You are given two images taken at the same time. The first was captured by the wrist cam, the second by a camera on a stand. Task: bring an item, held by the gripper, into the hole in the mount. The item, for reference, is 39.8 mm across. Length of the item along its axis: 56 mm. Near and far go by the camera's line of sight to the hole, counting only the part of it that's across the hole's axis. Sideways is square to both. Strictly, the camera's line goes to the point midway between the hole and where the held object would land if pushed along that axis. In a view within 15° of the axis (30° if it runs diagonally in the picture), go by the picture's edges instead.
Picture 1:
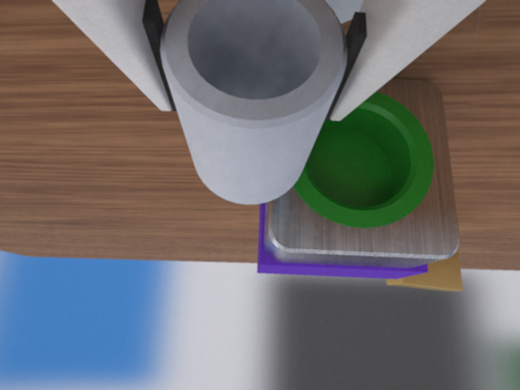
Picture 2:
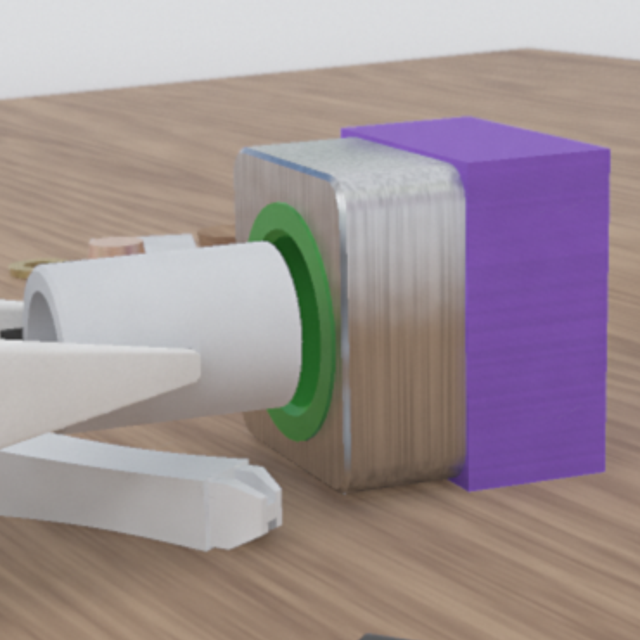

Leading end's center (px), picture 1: (249, 150)
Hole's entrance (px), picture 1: (359, 153)
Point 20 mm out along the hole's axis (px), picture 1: (375, 131)
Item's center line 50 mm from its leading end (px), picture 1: (254, 59)
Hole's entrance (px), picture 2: (284, 322)
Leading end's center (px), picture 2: (270, 324)
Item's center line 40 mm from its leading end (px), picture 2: (111, 343)
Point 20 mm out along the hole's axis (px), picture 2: (213, 331)
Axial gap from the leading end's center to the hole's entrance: 22 mm
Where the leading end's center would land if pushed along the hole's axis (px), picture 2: (353, 315)
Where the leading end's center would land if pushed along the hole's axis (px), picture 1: (248, 171)
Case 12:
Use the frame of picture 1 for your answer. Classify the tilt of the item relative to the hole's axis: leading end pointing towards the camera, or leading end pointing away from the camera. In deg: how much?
0°
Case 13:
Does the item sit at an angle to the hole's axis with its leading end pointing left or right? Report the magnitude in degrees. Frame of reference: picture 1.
0°
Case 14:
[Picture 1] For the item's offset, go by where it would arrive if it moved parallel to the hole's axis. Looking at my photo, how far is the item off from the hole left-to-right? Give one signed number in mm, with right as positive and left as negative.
-39 mm
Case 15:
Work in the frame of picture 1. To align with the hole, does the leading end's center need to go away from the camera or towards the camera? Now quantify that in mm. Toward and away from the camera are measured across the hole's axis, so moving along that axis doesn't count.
Away, 26 mm
